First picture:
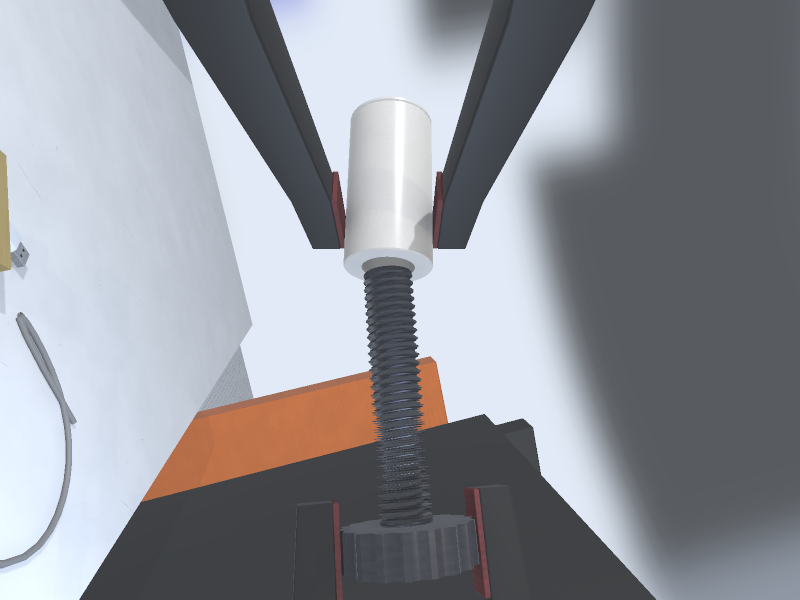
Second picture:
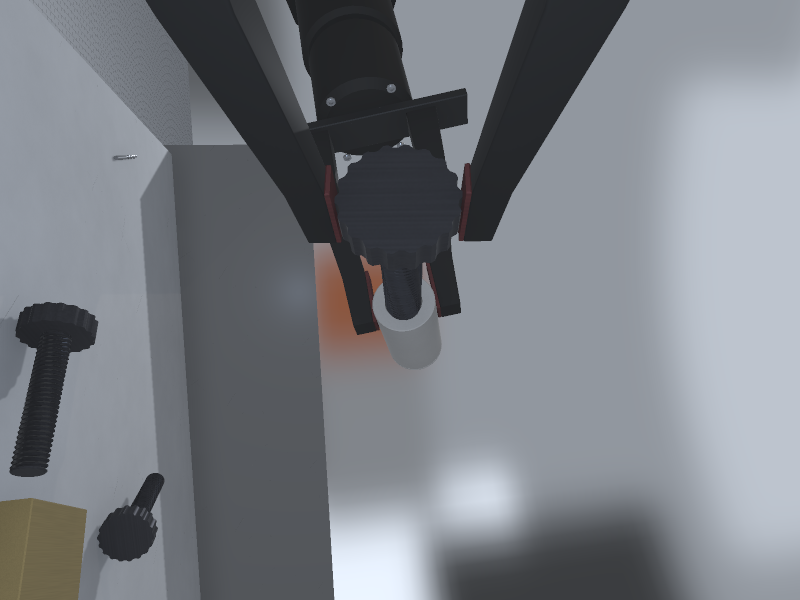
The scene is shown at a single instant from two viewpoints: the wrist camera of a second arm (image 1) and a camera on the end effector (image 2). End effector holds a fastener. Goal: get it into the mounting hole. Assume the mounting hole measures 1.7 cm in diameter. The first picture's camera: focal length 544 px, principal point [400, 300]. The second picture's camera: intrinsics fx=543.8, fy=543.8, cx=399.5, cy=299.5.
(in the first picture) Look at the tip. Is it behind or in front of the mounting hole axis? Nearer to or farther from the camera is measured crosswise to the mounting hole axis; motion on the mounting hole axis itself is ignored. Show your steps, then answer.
The first picture: tip at [387, 273], mounting hole at [388, 267]
The second picture: tip at [403, 304], mounting hole at [403, 301]
Let g be the gap along the axis, d the offset away from the first picture's camera, and s the offset to the right in the first picture
s ≈ -0.2 mm
In the first picture it looks 1.8 mm out along the axis: 0.92 g + 0.4 d = 1.8
In the second picture it looks -1.2 mm out along the axis: 0.44 g - 0.9 d - 0.08 s = -1.2
Solving: g = 1.1 mm, d = 1.9 mm
Answer: Behind
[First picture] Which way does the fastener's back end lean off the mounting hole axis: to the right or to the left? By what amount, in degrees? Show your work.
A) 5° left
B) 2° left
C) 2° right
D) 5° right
Tip at [387, 273]
50 mm back along its center line: [399, 433]
If it were straight, that would be at [384, 433]
The difference has a component of 15.5 px to the right
At about 3.43 px/mm, that's 15.5 / 3.43 = 4.5 mm
Its back end leans asin(4.5 / 50) = 5° that way, so its tip points to the left
Answer: D
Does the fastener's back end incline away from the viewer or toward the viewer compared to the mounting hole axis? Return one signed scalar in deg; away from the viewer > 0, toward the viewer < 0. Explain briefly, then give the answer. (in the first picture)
If it were straight, the fastener would be seen about 67° from end-on
It's seen about 71° from end-on
Its back end leans 71 - 67 = 4° away from the viewer, so its tip points toward the viewer
Answer: +4
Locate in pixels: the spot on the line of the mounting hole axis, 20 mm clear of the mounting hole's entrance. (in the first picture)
[387, 328]
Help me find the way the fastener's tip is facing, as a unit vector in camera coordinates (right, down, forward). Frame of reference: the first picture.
[-0.08, -0.96, 0.27]
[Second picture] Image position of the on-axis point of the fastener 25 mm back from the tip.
[402, 281]
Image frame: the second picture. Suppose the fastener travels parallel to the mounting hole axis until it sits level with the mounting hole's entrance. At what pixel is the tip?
[403, 305]
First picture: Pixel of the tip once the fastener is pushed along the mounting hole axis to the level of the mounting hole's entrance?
[387, 270]
